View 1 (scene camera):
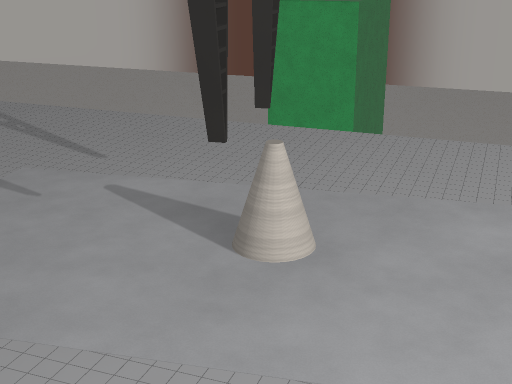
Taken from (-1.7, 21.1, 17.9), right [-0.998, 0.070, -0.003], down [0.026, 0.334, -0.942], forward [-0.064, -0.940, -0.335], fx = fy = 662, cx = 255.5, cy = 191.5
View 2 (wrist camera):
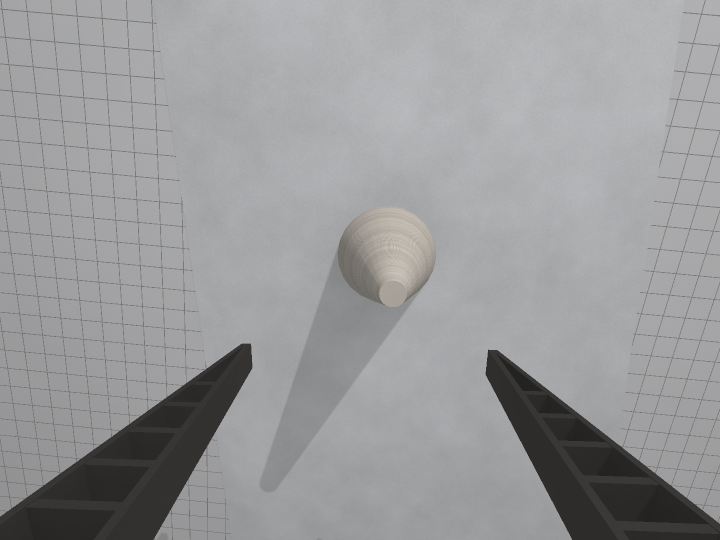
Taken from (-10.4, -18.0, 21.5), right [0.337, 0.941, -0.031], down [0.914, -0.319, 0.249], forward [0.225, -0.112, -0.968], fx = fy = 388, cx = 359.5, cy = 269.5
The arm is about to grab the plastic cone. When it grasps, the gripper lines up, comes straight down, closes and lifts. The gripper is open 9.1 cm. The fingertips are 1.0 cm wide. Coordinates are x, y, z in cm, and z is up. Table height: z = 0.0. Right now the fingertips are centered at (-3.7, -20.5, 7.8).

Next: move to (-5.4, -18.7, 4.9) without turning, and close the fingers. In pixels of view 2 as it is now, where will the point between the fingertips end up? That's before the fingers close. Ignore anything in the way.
(393, 282)

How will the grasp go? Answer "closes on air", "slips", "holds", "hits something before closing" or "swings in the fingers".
holds
